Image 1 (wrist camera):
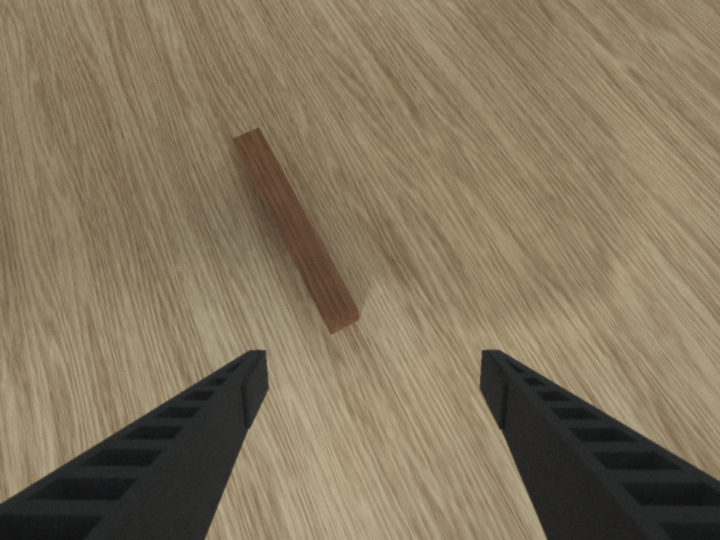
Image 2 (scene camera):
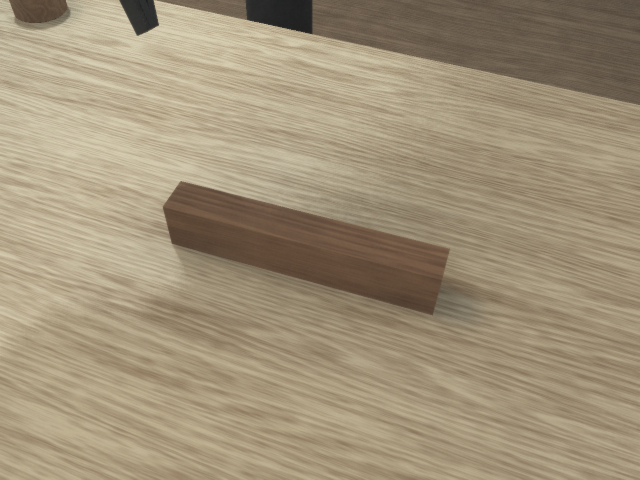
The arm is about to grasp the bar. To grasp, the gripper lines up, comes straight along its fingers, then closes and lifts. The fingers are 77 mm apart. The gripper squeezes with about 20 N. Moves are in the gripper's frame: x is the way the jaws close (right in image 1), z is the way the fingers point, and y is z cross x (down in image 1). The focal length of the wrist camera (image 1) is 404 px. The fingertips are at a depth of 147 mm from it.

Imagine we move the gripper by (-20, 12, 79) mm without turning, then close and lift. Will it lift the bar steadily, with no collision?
No
